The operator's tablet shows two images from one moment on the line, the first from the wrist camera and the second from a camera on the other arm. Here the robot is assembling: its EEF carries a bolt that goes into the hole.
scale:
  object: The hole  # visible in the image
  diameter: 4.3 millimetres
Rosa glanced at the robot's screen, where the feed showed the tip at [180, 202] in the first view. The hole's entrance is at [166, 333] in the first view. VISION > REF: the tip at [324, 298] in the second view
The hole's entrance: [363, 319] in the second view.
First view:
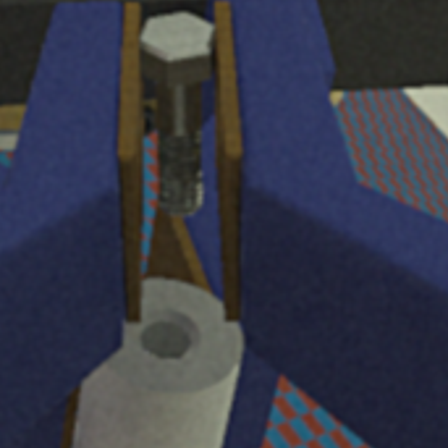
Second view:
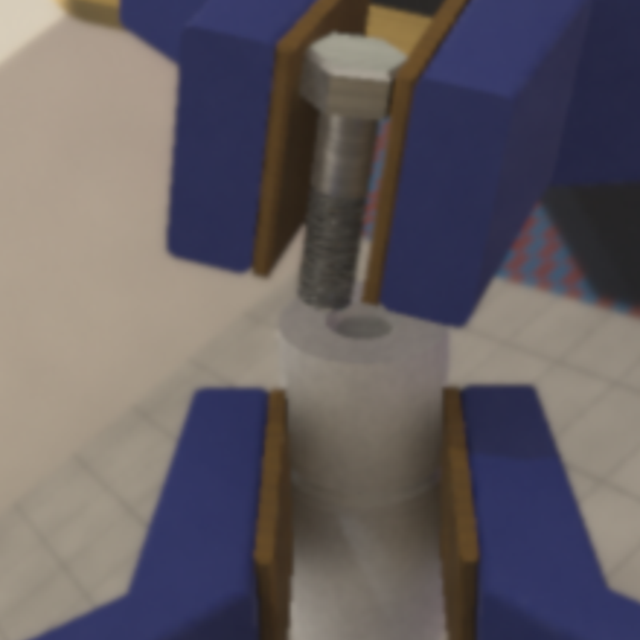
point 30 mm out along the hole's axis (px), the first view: [220, 38]

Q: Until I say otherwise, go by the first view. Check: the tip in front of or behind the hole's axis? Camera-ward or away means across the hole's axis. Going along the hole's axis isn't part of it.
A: behind

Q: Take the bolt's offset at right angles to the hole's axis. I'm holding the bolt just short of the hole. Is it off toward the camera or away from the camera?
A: It's off away from the camera.

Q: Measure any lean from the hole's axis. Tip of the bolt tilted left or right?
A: Right

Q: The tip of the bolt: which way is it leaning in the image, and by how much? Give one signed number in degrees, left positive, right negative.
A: -9°
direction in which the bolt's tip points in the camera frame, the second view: [-0.13, 0.84, 0.53]
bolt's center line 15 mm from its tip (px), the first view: [177, 61]
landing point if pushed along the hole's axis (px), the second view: [326, 381]
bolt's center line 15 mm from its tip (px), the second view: [353, 94]
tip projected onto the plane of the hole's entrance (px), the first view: [170, 258]
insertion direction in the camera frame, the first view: [-0.13, 0.86, 0.49]
